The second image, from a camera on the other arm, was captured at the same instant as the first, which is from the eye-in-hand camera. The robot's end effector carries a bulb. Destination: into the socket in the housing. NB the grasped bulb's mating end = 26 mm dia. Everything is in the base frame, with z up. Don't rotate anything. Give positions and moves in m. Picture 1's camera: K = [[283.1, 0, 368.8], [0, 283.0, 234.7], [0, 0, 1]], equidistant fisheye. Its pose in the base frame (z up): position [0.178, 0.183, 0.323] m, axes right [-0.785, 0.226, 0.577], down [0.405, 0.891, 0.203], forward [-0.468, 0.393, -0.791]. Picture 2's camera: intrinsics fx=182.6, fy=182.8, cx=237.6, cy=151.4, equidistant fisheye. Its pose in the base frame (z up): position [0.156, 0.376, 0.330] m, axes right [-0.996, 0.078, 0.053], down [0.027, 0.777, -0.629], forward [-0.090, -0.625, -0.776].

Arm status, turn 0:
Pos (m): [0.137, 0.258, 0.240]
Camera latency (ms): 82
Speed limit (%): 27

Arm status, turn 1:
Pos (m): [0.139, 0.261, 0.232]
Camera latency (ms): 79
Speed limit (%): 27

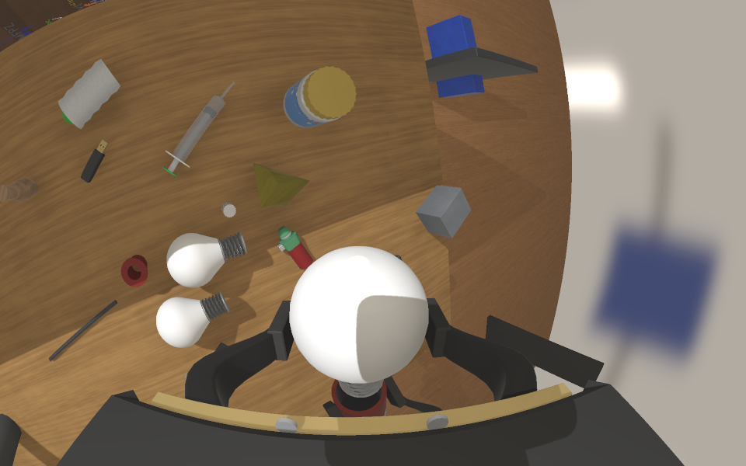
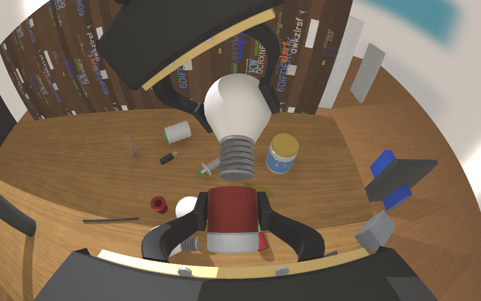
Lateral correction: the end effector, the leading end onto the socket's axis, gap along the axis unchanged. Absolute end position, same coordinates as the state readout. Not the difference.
[0.142, 0.261, 0.233]
